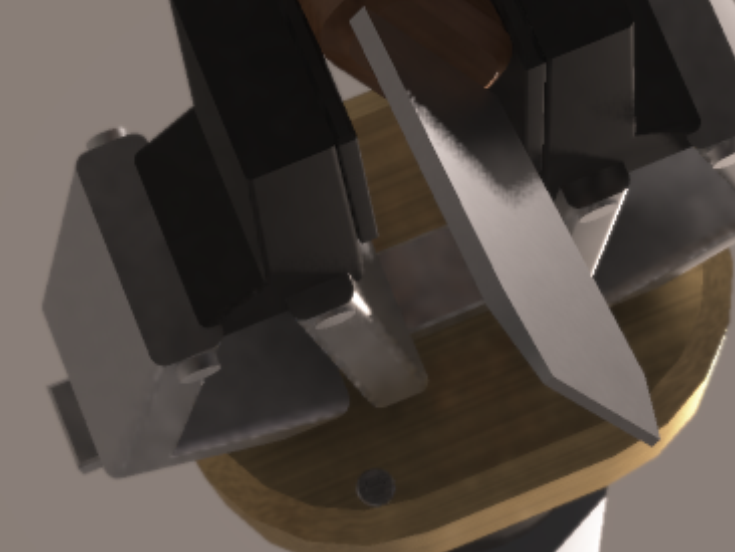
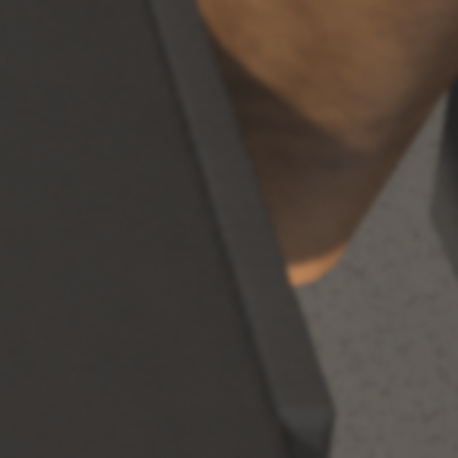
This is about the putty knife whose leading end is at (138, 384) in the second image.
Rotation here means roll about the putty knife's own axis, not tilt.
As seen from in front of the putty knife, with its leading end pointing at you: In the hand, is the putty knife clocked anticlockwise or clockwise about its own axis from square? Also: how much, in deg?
30° anticlockwise
